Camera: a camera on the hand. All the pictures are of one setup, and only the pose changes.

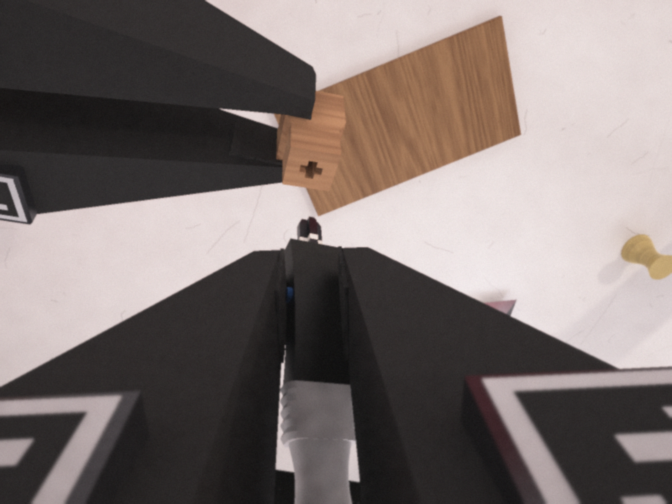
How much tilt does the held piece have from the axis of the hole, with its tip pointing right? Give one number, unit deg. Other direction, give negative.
-1

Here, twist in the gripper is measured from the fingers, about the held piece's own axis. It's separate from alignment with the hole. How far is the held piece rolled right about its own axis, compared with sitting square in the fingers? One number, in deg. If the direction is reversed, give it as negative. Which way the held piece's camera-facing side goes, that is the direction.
21

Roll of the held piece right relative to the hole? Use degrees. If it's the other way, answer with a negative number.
8

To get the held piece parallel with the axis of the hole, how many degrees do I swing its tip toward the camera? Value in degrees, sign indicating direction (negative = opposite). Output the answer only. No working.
-2

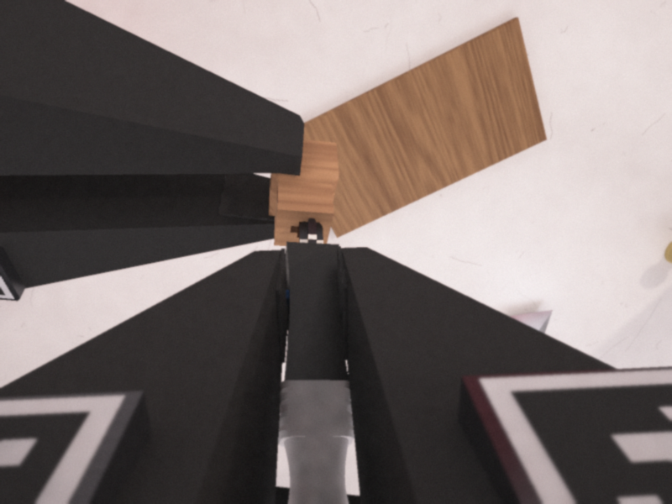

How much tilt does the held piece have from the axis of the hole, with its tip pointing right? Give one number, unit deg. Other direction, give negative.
0

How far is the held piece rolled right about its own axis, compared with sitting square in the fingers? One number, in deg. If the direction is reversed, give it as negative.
7

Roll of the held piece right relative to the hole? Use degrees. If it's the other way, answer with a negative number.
-1

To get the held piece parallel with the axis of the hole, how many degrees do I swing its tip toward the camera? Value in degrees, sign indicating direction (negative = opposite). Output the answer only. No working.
0

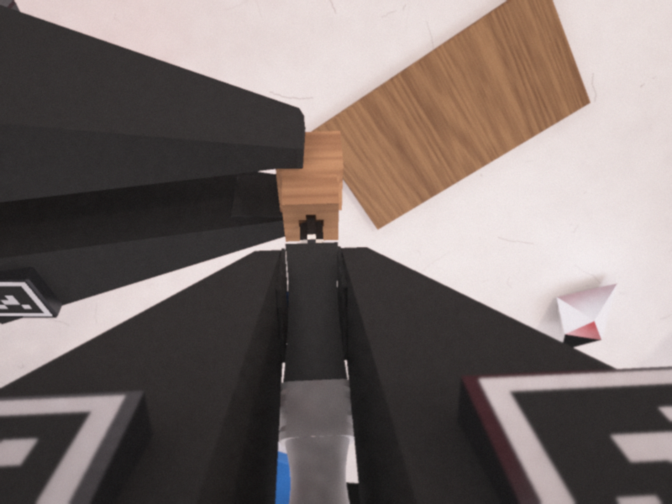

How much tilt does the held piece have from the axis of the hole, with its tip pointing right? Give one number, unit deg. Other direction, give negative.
0

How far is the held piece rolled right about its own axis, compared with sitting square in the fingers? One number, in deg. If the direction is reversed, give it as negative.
0

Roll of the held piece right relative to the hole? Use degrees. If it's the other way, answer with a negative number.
0

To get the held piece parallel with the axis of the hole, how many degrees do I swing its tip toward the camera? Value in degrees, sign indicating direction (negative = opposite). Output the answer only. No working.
0

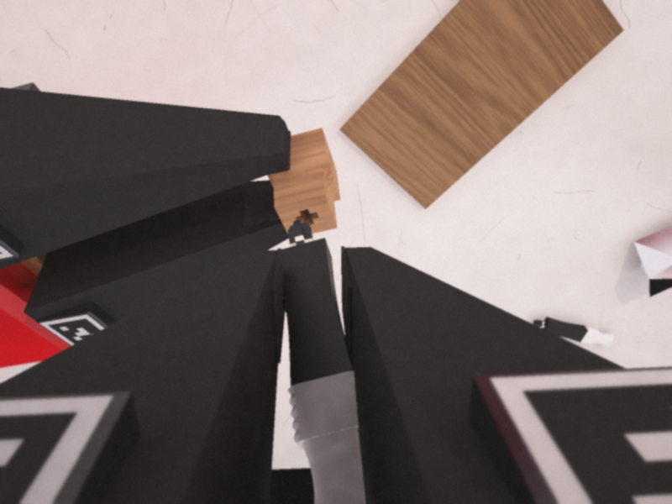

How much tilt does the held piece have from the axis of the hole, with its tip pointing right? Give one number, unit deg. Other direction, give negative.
-5

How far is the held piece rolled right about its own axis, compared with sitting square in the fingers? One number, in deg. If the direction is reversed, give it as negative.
-12

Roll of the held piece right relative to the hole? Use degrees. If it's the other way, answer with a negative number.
2

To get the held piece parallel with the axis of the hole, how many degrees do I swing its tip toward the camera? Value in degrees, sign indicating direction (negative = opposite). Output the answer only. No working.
1

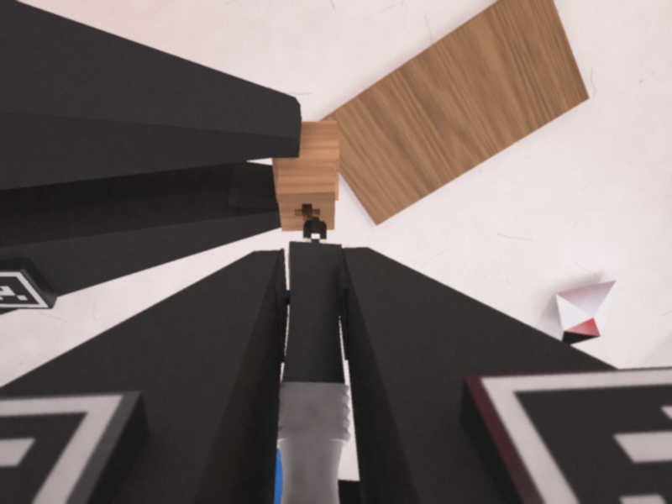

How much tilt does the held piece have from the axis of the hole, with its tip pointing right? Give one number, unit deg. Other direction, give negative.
2

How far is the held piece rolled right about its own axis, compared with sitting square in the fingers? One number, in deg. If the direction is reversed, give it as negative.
6

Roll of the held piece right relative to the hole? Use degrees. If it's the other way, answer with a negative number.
6

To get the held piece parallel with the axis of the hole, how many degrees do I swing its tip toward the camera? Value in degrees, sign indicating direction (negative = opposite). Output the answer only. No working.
-2
